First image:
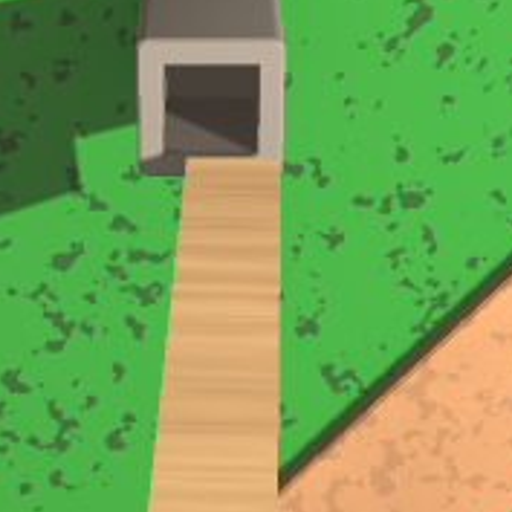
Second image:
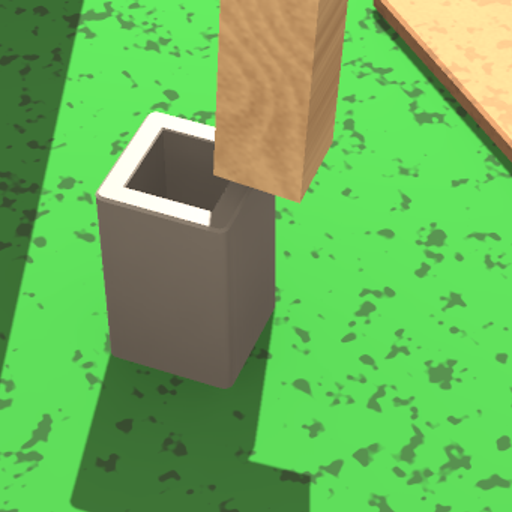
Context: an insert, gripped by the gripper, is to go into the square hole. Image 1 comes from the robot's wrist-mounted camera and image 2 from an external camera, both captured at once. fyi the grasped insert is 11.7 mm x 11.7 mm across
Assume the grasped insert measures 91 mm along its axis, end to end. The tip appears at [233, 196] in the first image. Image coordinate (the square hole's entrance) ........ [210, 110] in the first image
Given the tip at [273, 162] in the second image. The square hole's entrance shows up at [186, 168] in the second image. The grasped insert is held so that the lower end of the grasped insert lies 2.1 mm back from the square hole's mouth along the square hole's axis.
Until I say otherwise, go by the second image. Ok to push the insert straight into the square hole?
Not yet. Swing the insert's tail end 3 degrees left and 4 degrees farther from the camera, pivoting on its tip. Shift the insert 11.0 mm left and 1.5 mm farther from the camera. Then slide it straight in.
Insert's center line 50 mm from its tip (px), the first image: [219, 435]
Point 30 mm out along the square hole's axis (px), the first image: [210, 213]
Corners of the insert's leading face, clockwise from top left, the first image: [193, 159], [274, 161], [273, 231], [193, 230]
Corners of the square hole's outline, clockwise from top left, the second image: [162, 128], [247, 151], [211, 210], [124, 186]
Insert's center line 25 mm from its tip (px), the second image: [284, 13]
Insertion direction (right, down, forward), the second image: [-0.03, 0.66, 0.75]
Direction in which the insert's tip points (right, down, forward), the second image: [-0.08, 0.61, 0.79]
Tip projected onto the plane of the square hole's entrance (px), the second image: [273, 174]
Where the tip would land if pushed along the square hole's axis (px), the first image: [233, 189]
